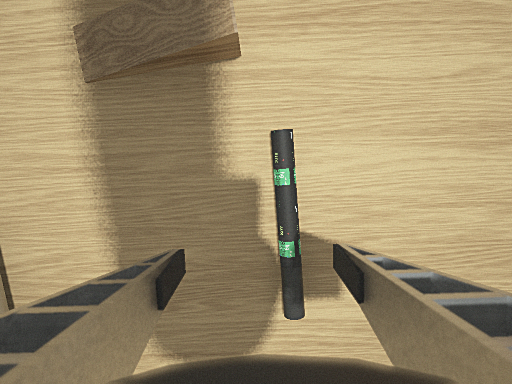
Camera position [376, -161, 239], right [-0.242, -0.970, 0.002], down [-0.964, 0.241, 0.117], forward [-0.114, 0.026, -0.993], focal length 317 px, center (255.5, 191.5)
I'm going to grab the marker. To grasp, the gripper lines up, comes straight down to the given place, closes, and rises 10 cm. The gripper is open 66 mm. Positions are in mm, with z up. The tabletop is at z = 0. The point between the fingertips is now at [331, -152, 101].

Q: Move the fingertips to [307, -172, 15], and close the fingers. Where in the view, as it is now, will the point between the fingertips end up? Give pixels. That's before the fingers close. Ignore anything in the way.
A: [292, 244]

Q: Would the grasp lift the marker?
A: No.
